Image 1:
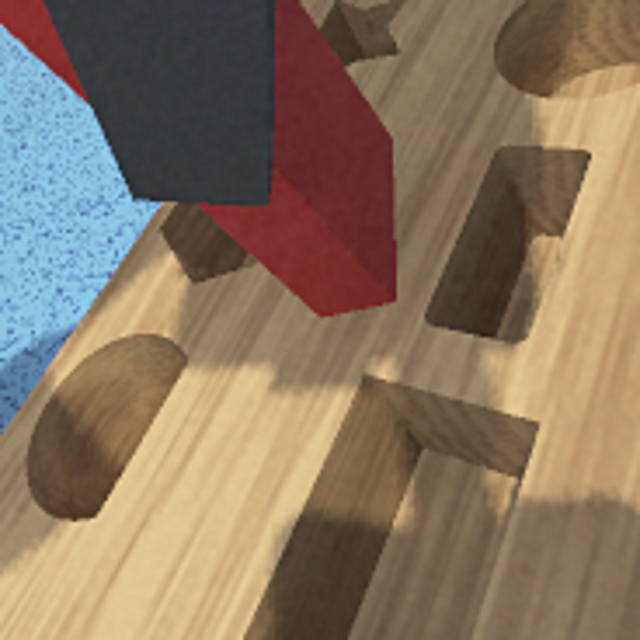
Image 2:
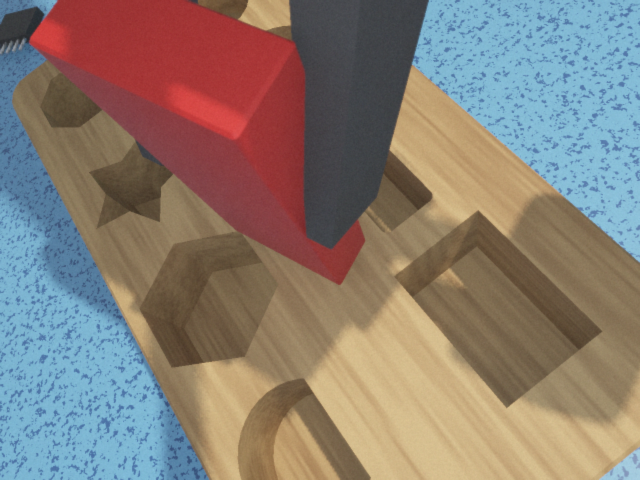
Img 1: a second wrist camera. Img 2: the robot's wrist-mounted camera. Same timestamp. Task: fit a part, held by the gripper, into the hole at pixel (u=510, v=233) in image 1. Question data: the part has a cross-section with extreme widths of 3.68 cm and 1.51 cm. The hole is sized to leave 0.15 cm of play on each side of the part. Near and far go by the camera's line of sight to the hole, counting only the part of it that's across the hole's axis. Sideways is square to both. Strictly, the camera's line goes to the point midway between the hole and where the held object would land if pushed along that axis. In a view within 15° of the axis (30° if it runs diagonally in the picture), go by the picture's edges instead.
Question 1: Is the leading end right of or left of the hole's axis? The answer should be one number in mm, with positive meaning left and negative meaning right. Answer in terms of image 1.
22.8

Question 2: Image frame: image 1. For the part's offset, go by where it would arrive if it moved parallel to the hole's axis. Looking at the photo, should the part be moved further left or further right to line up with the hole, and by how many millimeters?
Further right, 22.8 mm

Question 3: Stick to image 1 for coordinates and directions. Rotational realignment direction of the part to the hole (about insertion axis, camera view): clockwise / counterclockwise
clockwise

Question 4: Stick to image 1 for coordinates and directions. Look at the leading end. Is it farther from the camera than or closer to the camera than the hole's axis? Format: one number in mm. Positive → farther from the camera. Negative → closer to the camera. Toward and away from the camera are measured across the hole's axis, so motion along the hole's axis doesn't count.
17.0

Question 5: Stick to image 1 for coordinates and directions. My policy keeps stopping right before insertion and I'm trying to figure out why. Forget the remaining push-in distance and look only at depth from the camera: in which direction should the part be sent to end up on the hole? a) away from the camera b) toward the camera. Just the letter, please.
b

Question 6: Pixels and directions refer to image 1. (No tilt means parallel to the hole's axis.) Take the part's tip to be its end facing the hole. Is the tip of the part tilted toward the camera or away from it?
away

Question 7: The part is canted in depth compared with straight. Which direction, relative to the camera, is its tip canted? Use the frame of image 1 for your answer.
Away from the camera

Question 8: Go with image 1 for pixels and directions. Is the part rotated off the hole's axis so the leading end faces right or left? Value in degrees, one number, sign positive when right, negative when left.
4

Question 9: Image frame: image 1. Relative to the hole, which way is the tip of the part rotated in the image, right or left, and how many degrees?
Right, 4 degrees
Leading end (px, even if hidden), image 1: (358, 223)
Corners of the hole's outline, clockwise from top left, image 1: (498, 144), (594, 149), (525, 346), (420, 323)
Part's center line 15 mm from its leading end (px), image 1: (322, 179)
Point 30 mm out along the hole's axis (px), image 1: (456, 110)
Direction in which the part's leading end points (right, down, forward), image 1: [0.46, 0.56, 0.69]
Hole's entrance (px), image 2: (368, 170)
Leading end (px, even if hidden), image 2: (298, 234)
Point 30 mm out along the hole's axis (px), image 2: (348, 113)
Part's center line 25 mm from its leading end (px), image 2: (276, 205)
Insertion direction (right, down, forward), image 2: [0.25, 0.36, 0.90]
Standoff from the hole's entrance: 2.3 mm
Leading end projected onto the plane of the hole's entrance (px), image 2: (300, 237)
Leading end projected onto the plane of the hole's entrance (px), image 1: (363, 231)

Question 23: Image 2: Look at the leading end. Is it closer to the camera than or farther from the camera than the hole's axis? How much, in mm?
9.1 mm closer

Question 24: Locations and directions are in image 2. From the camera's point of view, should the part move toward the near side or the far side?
Toward the far side.
